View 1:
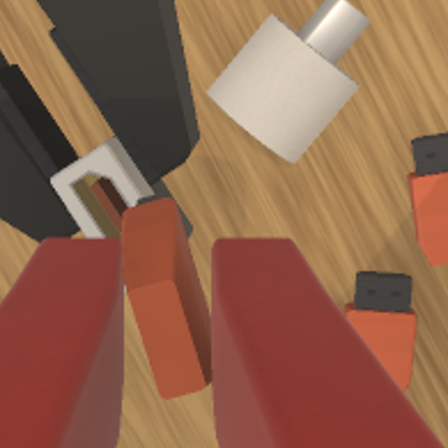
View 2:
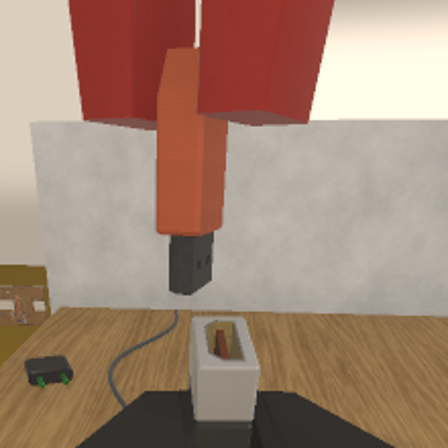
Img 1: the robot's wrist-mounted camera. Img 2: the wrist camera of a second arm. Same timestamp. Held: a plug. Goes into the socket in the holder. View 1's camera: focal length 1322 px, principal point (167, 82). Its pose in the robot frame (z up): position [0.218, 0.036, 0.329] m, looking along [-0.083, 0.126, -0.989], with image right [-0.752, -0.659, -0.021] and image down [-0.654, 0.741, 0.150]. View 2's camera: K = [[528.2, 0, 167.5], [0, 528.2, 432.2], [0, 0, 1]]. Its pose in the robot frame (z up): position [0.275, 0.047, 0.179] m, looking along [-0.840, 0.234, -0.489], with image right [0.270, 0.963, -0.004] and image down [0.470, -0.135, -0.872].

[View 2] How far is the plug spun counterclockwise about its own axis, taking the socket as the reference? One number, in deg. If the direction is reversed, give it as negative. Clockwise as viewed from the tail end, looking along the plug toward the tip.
-17.9
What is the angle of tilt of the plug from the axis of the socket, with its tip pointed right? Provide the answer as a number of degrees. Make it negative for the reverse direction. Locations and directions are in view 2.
0.9
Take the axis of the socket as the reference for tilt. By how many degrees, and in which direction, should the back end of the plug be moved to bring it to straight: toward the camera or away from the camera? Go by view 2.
10.8°, toward the camera
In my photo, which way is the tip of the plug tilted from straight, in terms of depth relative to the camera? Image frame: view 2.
Toward the camera
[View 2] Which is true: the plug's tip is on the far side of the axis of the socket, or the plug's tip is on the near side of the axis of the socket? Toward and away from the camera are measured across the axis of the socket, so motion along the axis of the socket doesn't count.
Far side
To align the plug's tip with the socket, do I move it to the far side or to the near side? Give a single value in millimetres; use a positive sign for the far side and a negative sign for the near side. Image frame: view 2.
-5.6
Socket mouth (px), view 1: (114, 218)
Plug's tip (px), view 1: (167, 242)
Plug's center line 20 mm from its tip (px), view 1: (167, 298)
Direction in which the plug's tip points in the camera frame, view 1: [0.00, -0.22, 0.98]
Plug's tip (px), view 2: (189, 287)
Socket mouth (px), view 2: (223, 339)
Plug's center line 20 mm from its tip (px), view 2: (193, 155)
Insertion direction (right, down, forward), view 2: [-0.02, 0.81, 0.59]
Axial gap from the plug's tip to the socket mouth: 6.7 mm
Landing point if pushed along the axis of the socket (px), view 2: (188, 323)
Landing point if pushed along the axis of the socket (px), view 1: (172, 233)
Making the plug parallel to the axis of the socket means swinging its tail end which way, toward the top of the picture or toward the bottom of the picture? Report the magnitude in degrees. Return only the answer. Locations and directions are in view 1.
9.1° up
